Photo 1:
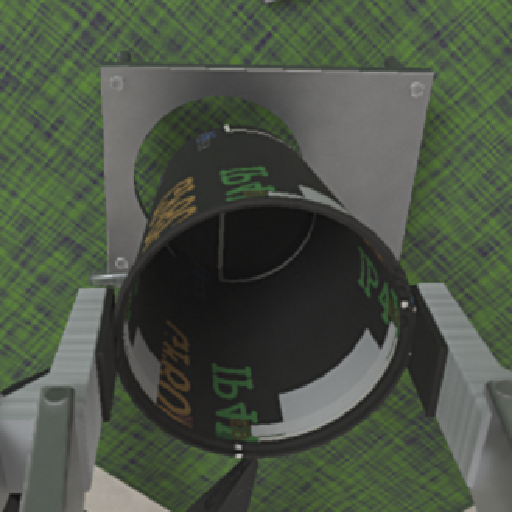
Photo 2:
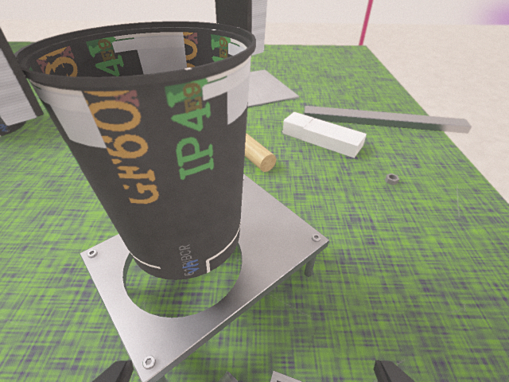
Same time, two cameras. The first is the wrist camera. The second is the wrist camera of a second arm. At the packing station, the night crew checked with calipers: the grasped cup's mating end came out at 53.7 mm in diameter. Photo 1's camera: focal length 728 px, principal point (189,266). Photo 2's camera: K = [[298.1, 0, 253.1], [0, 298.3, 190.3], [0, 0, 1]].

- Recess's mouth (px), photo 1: (219,180)
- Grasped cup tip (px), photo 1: (234,201)
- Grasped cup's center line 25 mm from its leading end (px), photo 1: (240,230)
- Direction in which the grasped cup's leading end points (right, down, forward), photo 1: [-0.02, -0.45, 0.89]
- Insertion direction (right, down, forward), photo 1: [0.00, -0.50, 0.87]
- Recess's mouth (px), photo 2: (184,260)
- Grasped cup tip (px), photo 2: (186,234)
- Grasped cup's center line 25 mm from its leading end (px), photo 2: (178,196)
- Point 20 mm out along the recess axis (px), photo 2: (178,236)
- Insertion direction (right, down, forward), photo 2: [-0.01, 0.75, 0.66]
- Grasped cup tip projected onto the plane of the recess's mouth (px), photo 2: (191,256)
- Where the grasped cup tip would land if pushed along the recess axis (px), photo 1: (231,180)
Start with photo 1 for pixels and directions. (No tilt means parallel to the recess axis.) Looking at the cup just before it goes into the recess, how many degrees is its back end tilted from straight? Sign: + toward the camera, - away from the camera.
+3°
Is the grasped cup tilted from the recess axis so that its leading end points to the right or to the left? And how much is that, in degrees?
1° left
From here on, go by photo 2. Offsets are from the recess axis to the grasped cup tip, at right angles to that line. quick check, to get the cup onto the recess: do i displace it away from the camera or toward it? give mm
toward the camera, 1.6 mm
